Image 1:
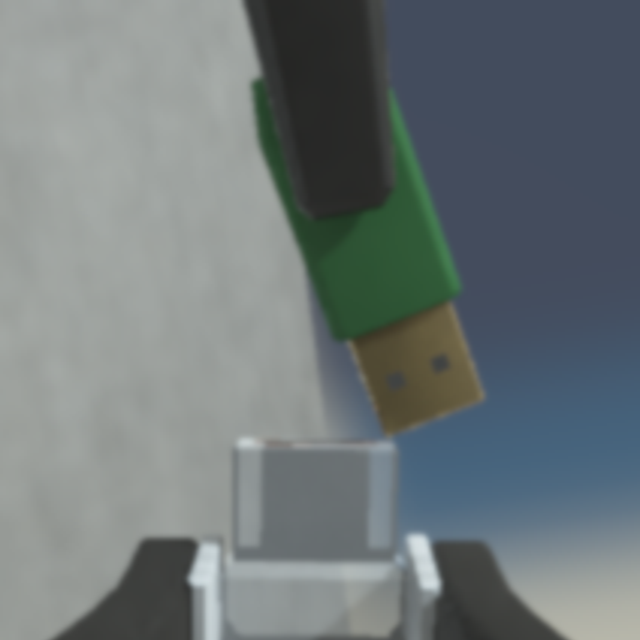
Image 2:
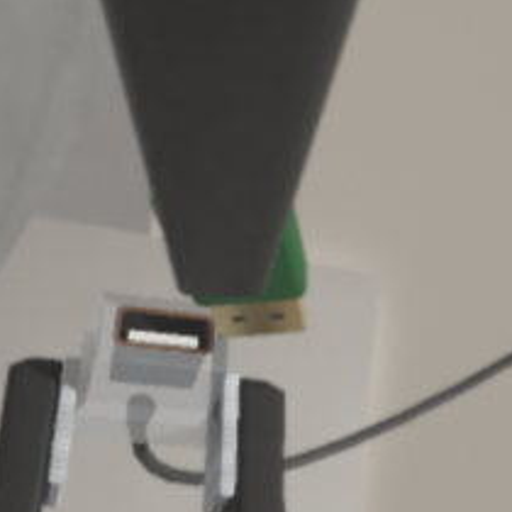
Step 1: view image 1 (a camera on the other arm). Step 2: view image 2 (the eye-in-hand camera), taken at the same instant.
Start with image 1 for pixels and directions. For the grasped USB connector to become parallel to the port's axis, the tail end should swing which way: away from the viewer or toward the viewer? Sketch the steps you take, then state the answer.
If it were straight, the grasped USB connector would be seen about 87° from end-on
It's seen about 81° from end-on
Its tail end leans 87 - 81 = 6° toward the viewer, so its leading end points away from the viewer
Answer: Away
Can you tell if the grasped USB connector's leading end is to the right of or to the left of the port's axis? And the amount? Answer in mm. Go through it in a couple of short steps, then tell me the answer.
Leading end at [433, 416], port at [315, 442]
Gap along the axis ≈ 3.1 mm
Pushed straight in, it lands at [432, 443]
Its miss has a component of 117.0 px to the right
Scale that way ≈ 8.67 px/mm
Offset = 117.0 / 8.67 = 13.5 mm
Answer: 13.5 mm right
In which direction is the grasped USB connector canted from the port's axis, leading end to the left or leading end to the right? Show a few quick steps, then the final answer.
Leading end at [433, 416]
20 mm back along its center line: [372, 250]
If it were straight, that would be at [438, 237]
The difference has a component of 66.2 px to the left
At about 8.95 px/mm, that's 66.2 / 8.95 = 7.4 mm
Its tail end leans asin(7.4 / 20) = 22° that way, so its leading end points to the right
Answer: Right
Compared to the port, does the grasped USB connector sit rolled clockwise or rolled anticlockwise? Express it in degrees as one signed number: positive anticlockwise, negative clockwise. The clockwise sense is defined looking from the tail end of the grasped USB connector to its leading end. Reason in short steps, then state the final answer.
Across its leading end, its midline runs from [384, 435] to [482, 397]
Matched to the port, that would run from [384, 435] to [482, 397]
So it's rolled about 0°
Answer: 0
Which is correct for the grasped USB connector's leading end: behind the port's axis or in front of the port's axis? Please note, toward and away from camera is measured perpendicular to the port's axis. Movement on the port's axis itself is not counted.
Behind
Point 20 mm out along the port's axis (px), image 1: [317, 264]
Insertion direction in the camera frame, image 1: [-0.01, 0.98, 0.18]
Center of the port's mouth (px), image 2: [165, 330]
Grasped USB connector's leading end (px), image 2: [263, 321]
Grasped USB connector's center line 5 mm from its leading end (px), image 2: [258, 305]
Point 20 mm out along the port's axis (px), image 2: [190, 249]
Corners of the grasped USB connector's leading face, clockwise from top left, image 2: [222, 310], [305, 304], [306, 332], [222, 339]
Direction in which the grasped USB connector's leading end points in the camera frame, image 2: [0.11, 0.54, 0.83]
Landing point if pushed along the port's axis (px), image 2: [259, 332]
